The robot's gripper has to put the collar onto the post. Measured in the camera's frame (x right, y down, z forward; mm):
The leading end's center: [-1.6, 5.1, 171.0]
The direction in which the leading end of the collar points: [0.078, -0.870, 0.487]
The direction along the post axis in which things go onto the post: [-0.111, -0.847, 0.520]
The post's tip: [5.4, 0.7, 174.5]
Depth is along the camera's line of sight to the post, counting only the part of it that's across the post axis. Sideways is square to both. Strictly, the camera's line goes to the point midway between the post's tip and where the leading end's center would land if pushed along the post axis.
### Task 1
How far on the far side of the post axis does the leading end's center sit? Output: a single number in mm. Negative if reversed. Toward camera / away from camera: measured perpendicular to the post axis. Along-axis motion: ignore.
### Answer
-1

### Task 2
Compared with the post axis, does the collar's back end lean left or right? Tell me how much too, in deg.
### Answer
Left, 11 degrees

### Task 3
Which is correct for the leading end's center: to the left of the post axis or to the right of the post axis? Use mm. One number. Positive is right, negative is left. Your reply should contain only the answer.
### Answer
-7

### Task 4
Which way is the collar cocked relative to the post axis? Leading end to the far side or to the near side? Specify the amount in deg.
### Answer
Near side, 1 degree
